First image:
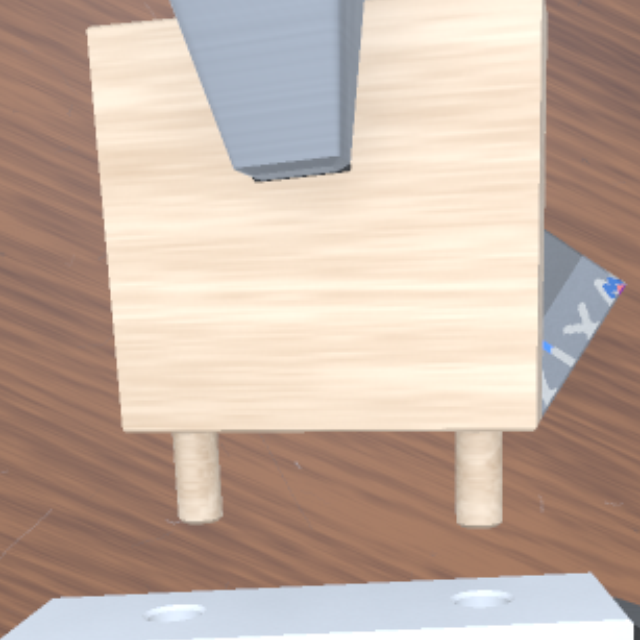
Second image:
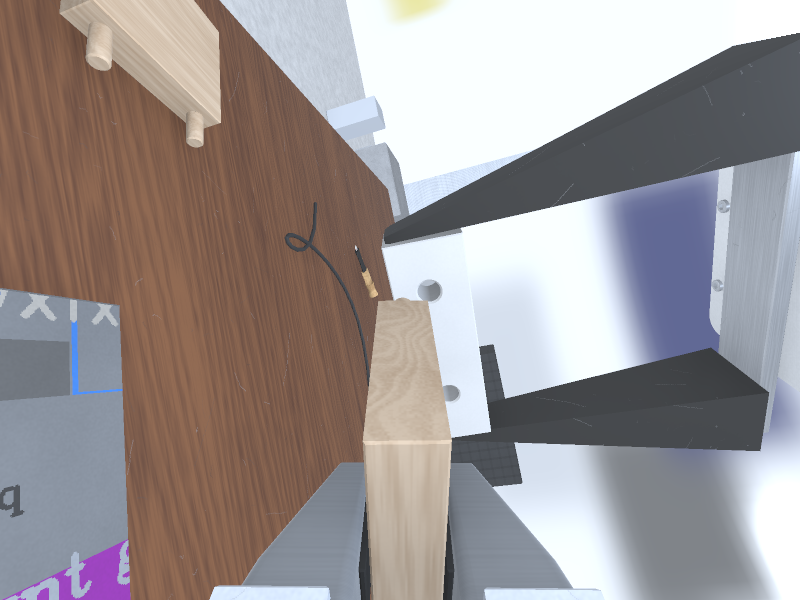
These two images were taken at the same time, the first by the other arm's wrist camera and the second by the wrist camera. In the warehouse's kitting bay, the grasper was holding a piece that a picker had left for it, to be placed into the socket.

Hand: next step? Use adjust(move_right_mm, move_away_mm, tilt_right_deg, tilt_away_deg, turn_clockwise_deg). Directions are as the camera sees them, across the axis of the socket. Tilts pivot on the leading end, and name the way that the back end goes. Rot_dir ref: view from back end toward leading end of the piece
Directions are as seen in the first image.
adjust(-2.0, -13.2, -1, 1, -11)
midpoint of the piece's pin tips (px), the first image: (335, 522)
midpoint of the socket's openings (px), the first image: (327, 605)
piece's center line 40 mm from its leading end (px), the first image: (325, 248)
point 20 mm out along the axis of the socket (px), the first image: (318, 466)
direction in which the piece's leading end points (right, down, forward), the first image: [0.03, 0.97, 0.25]
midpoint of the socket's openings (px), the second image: (439, 346)
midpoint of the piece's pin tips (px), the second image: (402, 365)
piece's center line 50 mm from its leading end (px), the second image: (405, 484)
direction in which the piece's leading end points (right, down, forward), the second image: [0.00, -0.40, 0.92]
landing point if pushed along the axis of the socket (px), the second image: (402, 350)
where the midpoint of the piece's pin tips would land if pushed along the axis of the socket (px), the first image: (339, 582)
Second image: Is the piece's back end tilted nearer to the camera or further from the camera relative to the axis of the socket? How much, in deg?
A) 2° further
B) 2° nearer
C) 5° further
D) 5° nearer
B
